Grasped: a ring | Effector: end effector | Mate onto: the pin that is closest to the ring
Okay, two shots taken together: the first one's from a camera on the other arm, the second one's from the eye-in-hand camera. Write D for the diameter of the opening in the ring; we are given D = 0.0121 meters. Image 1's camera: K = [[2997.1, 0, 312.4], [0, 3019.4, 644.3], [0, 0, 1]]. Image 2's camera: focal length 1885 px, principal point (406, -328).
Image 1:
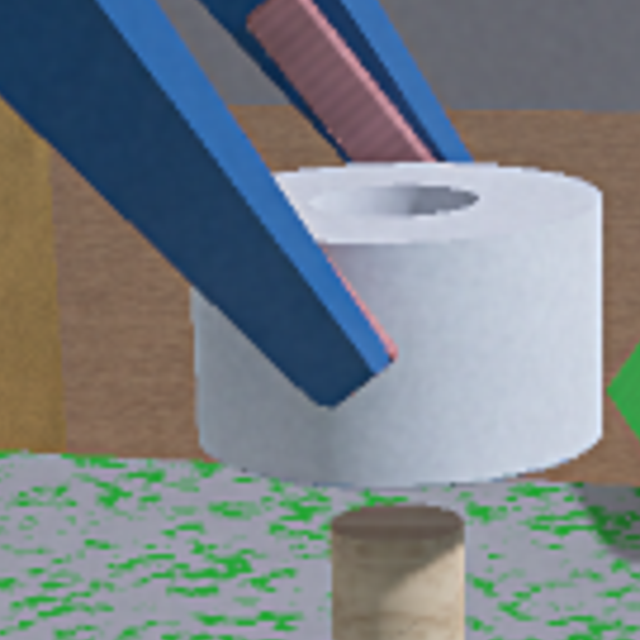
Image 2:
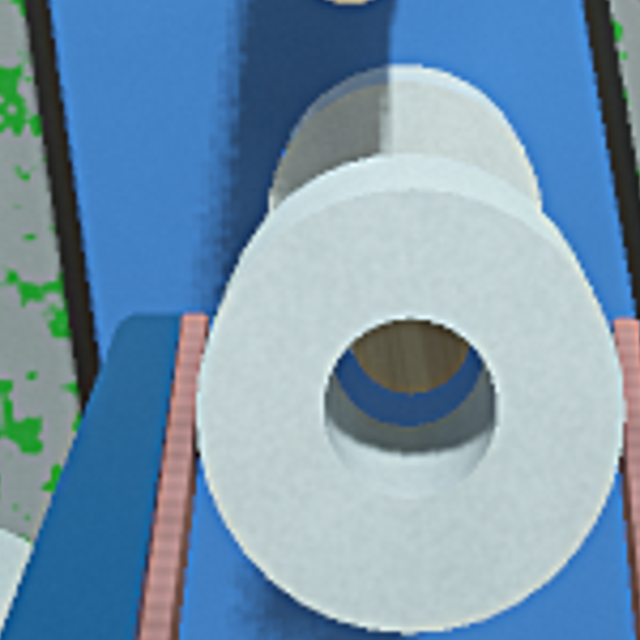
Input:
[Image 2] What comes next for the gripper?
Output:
It's lined up and straight, so guide it straight on.
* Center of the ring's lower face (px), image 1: (400, 433)
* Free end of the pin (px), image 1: (396, 522)
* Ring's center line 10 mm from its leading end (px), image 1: (397, 299)
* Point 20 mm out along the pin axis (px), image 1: (390, 256)
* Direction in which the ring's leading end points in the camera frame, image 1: [0.03, 0.94, 0.33]
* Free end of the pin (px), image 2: (410, 330)
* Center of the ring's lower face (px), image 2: (407, 346)
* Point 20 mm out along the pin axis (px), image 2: (414, 397)
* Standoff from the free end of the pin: 6.7 mm
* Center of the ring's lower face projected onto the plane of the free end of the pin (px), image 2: (406, 326)
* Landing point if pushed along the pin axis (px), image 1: (402, 521)
